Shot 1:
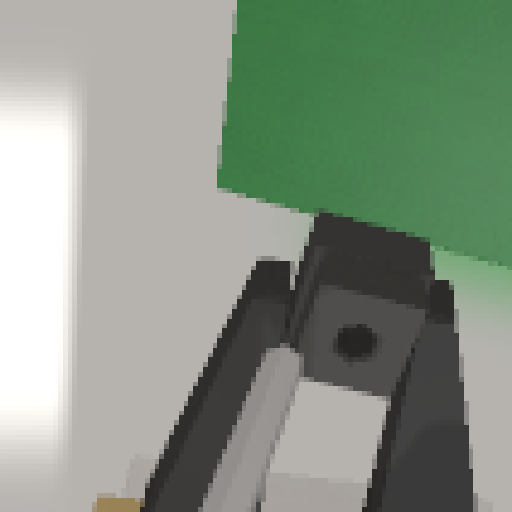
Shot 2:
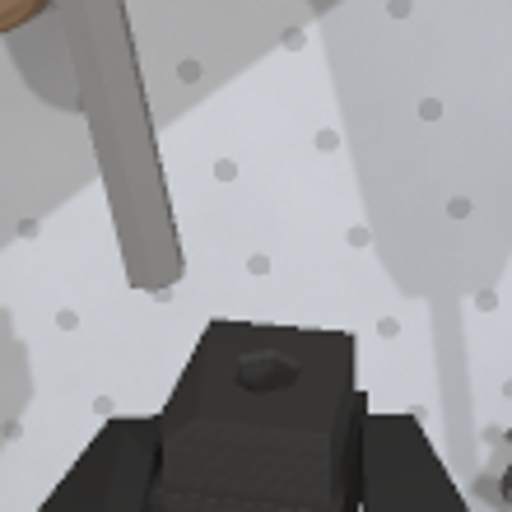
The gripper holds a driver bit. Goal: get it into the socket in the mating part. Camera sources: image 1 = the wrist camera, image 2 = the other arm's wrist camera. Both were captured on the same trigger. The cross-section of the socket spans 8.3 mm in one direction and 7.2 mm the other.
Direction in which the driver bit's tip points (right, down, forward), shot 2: [0.16, 0.93, 0.33]
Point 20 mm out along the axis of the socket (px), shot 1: (357, 413)
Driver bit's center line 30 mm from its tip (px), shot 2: (101, 41)

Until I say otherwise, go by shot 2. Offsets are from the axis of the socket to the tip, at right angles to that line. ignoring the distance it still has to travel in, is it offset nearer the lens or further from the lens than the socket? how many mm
further from the lens, 4 mm

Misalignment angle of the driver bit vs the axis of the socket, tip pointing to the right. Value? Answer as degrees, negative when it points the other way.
9
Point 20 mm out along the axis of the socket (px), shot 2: (262, 224)
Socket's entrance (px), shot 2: (265, 370)
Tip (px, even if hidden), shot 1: (284, 361)
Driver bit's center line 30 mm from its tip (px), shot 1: (241, 474)
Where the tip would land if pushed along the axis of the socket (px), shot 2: (163, 358)

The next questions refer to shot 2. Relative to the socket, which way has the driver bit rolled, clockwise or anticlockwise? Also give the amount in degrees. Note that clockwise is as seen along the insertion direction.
Unclear from this view: probably between 11° clockwise and 21° anticlockwise. I'd look again from closer, or from another side.
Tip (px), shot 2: (158, 278)
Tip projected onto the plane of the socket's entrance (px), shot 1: (287, 324)
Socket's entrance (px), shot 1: (356, 343)

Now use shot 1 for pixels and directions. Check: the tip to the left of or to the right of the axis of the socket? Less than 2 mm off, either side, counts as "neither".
Left

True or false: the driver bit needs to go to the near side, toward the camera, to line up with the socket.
False

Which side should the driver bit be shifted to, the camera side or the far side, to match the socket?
The far side, 4 mm.
